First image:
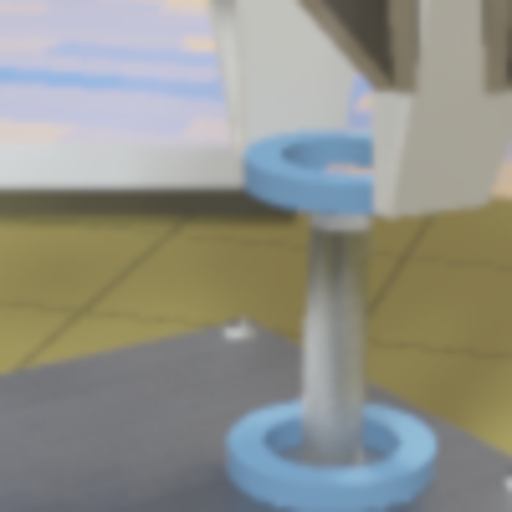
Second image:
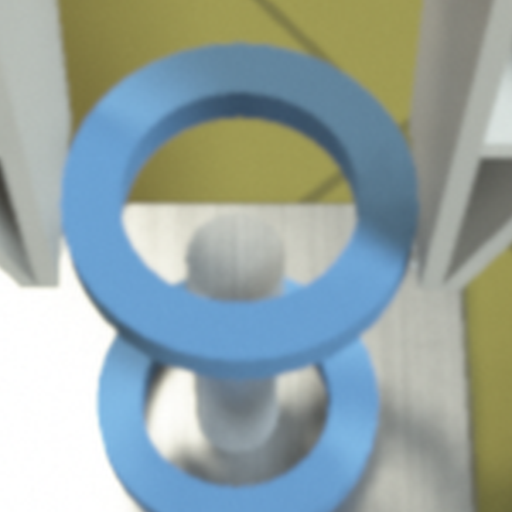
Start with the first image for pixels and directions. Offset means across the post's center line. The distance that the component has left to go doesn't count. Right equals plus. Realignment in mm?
-1 mm
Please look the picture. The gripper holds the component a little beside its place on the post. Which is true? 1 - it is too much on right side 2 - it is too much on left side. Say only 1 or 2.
1
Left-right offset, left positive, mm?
-1 mm
